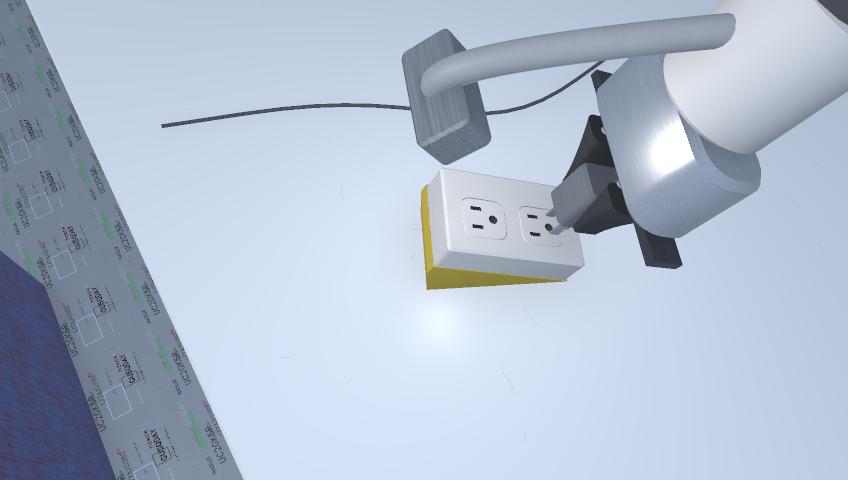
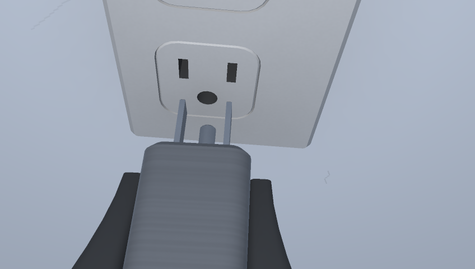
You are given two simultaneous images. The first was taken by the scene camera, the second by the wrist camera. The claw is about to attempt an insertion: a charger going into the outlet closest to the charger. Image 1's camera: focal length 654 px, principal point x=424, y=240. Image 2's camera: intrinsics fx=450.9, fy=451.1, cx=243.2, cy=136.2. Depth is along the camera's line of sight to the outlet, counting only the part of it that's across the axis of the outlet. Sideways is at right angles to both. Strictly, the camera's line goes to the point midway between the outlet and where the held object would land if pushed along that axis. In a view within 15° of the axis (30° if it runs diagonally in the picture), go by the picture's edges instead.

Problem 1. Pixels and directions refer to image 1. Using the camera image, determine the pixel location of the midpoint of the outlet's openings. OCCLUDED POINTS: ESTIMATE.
x=540, y=226
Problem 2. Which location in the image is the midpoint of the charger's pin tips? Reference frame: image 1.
x=557, y=225
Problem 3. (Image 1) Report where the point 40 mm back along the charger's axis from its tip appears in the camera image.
x=597, y=193
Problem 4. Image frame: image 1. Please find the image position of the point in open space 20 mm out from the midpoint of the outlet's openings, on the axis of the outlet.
x=557, y=210
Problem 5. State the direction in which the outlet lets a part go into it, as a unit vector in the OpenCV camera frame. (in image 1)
[-0.37, 0.45, 0.81]
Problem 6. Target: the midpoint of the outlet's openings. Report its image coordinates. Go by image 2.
x=207, y=84
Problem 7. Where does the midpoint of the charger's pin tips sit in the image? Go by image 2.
x=207, y=116
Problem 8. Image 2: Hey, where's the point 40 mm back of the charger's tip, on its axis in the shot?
x=192, y=253
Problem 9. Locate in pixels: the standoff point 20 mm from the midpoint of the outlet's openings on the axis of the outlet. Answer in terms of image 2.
x=200, y=144
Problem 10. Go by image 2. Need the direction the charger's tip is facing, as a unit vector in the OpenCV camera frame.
[0.04, -0.85, 0.53]
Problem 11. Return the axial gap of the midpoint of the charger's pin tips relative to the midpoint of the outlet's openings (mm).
3.1 mm
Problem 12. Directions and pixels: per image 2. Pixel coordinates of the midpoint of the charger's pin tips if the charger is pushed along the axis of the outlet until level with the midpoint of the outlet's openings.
x=208, y=108
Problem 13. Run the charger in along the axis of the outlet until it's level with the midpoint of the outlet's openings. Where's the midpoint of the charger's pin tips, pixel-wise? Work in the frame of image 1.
x=555, y=227
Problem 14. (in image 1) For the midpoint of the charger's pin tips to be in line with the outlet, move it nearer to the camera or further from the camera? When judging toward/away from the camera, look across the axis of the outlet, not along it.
Nearer
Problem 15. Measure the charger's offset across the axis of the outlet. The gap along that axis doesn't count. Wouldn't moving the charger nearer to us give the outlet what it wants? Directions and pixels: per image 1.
Yes
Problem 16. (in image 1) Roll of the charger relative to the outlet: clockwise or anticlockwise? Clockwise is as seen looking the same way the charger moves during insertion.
Anticlockwise
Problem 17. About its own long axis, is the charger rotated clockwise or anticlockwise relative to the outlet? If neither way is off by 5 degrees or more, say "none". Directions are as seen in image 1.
none
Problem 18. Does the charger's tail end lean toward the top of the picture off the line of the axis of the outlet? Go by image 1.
No
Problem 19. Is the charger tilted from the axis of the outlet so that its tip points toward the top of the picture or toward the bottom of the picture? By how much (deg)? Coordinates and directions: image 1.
Up, 2 degrees
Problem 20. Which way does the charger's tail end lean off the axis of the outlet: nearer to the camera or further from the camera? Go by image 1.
Further
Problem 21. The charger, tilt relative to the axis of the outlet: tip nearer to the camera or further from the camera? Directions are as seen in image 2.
Nearer
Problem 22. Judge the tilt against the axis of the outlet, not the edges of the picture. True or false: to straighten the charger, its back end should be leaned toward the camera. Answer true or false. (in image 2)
true
